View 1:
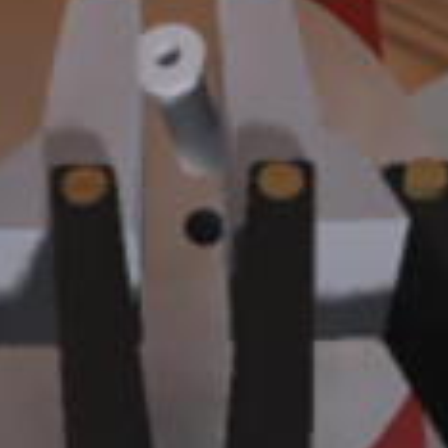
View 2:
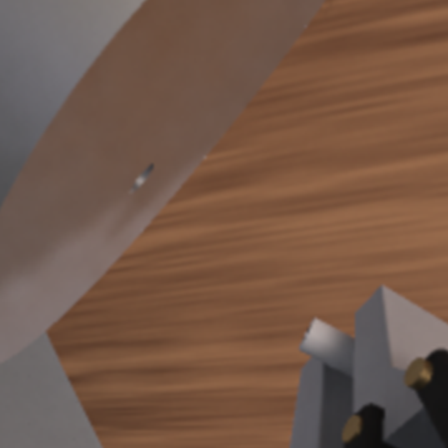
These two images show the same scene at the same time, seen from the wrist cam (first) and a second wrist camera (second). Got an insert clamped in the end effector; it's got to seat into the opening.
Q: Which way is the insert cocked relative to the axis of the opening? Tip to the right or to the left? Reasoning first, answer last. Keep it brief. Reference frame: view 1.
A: Tip at (203, 154)
20 mm back along its center line: (174, 76)
If it were straight, that would be at (204, 83)
The difference has a component of 29.7 px to the left
At about 8.0 px/mm, that's 29.7 / 8.0 = 3.7 mm
Its back end leans asin(3.7 / 20) = 11° that way, so its tip points to the right
Final answer: right
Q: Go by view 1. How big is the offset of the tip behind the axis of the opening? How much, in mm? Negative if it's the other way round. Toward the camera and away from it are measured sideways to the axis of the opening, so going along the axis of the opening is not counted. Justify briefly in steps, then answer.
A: View 1: tip at (203, 154), opening at (204, 227)
View 2: tip at (306, 333), opening at (142, 178)
Let g be the gap along the axis, d the offset away from view 1's camera, and s the offset to the right in view 1
s ≈ -0.4 mm
In view 1 it looks 10.2 mm out along the axis: 0.38 g + 0.92 d = 10.2
In view 2 it looks 42.3 mm out along the axis: 0.98 g + 0.16 d + 0.1 s = 42.3
Solving: g = 44.4 mm, d = -7.2 mm
Final answer: -7.2
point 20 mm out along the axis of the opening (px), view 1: (205, 179)
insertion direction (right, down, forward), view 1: [0.01, 0.57, 0.82]
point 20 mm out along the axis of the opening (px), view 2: (219, 240)
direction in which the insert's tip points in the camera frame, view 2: [-0.88, -0.46, -0.15]
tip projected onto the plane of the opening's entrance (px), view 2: (125, 189)
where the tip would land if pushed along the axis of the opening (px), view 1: (201, 265)
